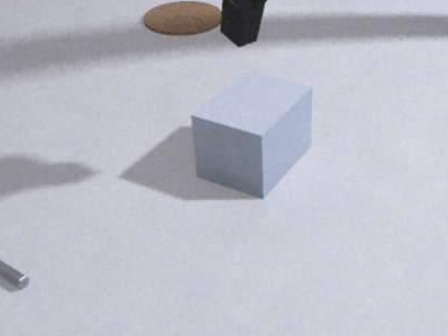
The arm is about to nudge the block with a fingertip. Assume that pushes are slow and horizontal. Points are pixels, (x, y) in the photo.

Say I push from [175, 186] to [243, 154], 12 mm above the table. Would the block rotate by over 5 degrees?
No.

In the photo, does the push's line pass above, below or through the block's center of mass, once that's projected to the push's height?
Through it

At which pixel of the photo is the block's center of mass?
[254, 131]
